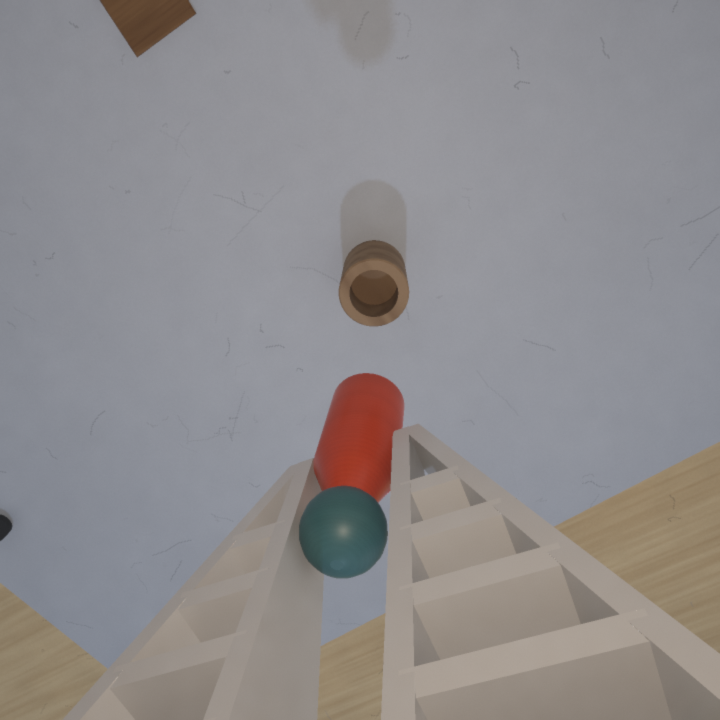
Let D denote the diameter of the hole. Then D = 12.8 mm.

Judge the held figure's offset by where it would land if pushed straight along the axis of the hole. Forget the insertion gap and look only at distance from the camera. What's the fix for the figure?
Move it toward the camera.

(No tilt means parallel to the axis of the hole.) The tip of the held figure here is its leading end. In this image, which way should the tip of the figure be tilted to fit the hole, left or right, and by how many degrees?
Left, 5.0 degrees

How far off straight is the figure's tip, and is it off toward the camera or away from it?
3.8°, toward the camera
